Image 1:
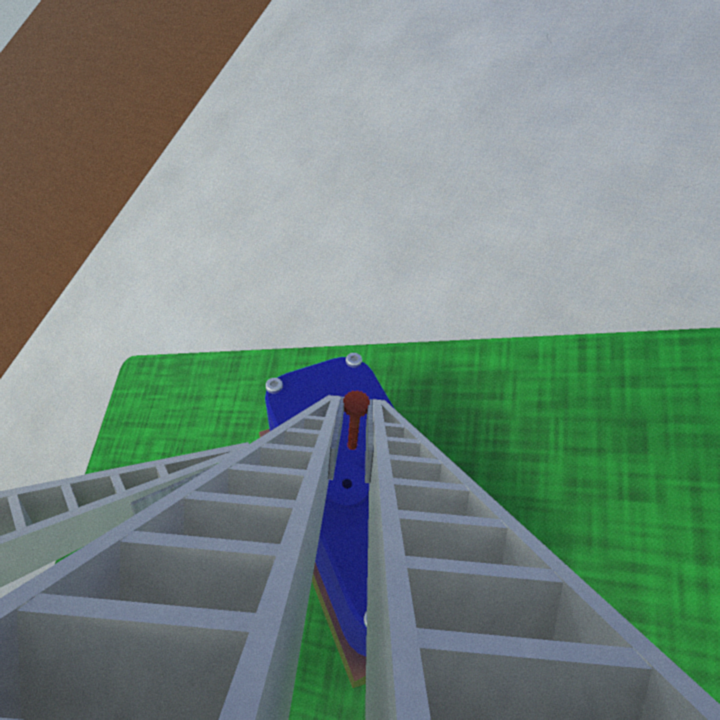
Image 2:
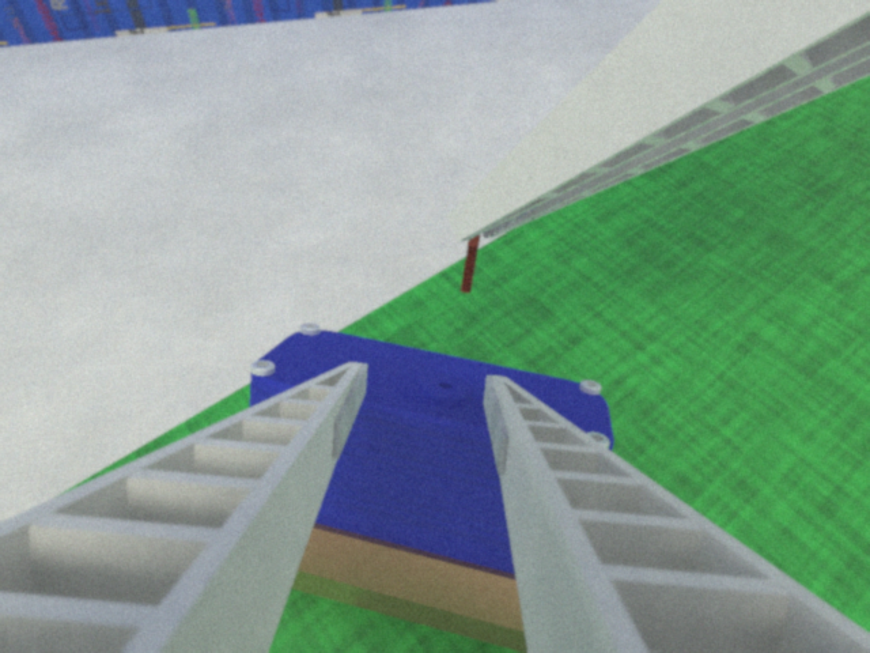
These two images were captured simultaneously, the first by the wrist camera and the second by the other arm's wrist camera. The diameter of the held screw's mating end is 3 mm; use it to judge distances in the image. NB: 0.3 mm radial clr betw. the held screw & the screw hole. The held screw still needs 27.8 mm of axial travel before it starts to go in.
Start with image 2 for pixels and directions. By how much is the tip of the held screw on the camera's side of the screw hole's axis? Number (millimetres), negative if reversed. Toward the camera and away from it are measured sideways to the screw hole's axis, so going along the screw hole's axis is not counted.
0
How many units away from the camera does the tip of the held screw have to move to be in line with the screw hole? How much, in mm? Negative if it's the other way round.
0
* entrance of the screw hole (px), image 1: [347, 483]
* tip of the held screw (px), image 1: [352, 445]
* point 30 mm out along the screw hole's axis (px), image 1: [351, 438]
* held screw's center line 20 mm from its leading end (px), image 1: [355, 408]
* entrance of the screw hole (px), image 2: [445, 385]
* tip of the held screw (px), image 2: [465, 291]
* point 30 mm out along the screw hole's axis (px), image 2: [461, 282]
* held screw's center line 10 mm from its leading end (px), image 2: [471, 254]
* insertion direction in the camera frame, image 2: [-0.14, 0.93, 0.34]
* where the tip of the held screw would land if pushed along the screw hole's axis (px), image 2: [450, 386]
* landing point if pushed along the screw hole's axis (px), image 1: [348, 487]
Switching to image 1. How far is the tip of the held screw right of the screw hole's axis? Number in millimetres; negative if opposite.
1
